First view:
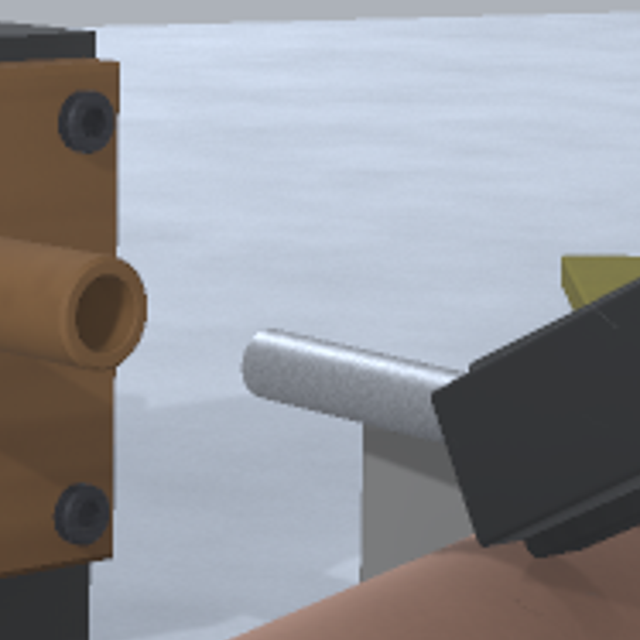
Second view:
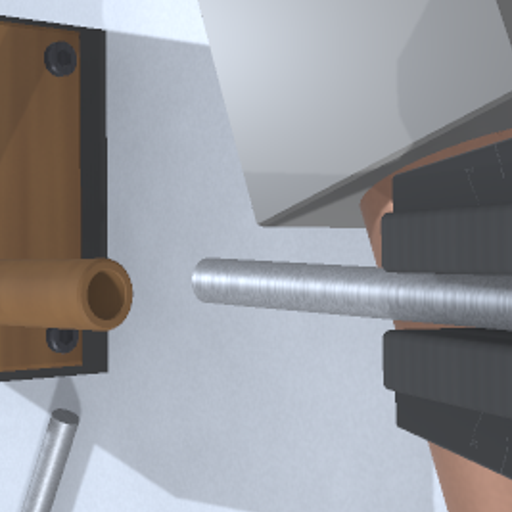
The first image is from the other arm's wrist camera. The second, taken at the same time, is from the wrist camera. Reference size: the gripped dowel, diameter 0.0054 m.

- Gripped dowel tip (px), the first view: (268, 363)
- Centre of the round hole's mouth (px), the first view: (107, 314)
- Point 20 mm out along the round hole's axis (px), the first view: (278, 347)
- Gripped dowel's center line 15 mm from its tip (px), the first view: (401, 395)
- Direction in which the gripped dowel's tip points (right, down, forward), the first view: [-0.60, -0.14, 0.79]
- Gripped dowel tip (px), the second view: (208, 280)
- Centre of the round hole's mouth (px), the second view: (107, 294)
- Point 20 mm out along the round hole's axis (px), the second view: (214, 297)
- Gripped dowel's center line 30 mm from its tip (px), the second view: (411, 295)
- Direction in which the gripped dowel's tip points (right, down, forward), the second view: [-0.69, -0.02, 0.73]
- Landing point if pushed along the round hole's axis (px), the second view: (118, 279)
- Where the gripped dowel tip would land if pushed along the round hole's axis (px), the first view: (125, 335)
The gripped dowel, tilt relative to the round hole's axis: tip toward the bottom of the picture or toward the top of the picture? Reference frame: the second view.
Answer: Up
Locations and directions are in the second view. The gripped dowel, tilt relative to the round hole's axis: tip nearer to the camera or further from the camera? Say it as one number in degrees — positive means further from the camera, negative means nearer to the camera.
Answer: -1
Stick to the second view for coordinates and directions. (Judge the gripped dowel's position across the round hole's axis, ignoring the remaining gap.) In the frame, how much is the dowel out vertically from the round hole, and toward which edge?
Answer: 2 mm, toward the top edge
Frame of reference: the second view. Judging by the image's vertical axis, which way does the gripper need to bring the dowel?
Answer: Down
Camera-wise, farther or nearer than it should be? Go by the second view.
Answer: Farther
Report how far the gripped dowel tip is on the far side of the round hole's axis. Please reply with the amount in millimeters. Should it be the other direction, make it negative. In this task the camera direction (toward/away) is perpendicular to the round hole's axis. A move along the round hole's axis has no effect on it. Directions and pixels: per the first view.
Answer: 2
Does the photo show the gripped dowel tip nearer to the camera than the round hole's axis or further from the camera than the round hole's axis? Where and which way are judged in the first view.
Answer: Further
